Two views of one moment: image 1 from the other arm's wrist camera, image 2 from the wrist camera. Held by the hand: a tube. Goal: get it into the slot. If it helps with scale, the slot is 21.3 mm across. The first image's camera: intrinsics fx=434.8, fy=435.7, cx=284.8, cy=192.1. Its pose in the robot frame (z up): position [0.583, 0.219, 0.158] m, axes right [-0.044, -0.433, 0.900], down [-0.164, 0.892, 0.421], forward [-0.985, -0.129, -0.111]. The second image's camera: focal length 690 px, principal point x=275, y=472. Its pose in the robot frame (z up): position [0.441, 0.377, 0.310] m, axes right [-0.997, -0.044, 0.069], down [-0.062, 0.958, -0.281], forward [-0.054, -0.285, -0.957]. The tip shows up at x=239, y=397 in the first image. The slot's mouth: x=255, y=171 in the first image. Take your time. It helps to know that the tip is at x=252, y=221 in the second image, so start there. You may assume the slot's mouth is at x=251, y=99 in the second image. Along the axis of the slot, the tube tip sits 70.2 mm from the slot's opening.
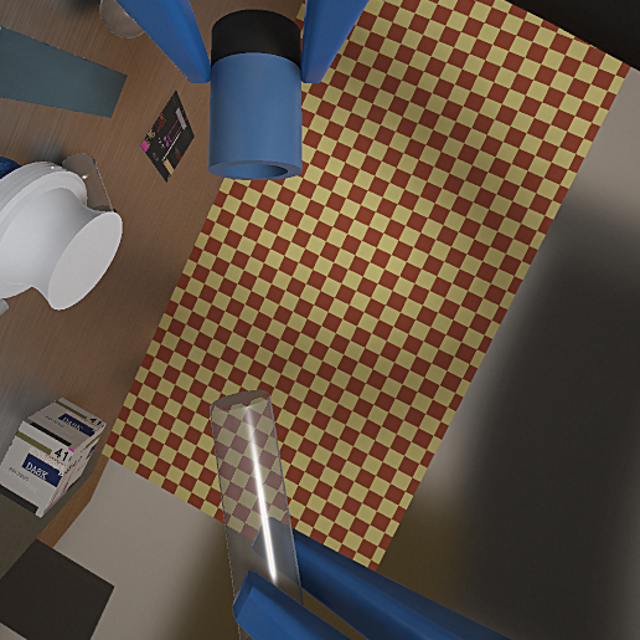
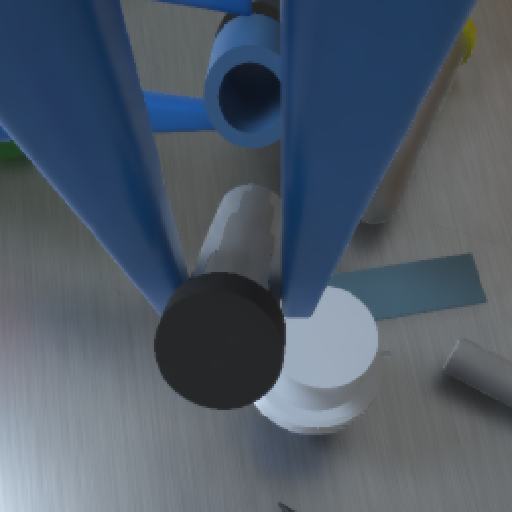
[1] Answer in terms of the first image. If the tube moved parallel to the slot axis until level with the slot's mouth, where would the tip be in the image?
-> x=242, y=173

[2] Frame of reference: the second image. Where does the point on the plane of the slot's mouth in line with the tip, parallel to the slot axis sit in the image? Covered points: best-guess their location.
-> x=259, y=115

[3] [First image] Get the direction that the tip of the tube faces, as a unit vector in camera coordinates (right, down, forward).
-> [-0.18, -0.96, 0.23]

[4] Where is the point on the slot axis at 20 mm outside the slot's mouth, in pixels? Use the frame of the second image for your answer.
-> x=248, y=124

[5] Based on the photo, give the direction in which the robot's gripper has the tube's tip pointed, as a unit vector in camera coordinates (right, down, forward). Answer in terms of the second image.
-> [0.05, -0.60, 0.80]

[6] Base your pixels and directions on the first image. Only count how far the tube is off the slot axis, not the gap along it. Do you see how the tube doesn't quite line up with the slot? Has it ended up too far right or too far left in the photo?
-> It's ended up too far left.

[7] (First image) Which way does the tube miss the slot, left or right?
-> left

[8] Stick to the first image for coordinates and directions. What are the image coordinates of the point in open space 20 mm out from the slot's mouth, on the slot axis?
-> x=254, y=232

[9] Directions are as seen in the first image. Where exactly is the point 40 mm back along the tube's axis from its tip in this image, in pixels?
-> x=261, y=546

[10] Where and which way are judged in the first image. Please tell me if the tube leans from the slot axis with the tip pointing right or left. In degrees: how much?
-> Left, 9.9 deg

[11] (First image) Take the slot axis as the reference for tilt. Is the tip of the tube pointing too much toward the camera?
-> No

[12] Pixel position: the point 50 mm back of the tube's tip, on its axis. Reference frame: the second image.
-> x=232, y=299

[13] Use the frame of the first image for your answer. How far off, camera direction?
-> 3.6 mm too far from the camera.

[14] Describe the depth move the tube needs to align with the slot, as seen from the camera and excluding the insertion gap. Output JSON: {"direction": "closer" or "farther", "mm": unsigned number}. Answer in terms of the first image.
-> {"direction": "closer", "mm": 3.6}

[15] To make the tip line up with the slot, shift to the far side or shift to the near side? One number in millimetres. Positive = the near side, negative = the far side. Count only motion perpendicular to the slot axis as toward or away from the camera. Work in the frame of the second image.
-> 4.6

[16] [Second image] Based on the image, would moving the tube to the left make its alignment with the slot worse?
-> No

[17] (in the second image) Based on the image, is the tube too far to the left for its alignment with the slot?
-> No
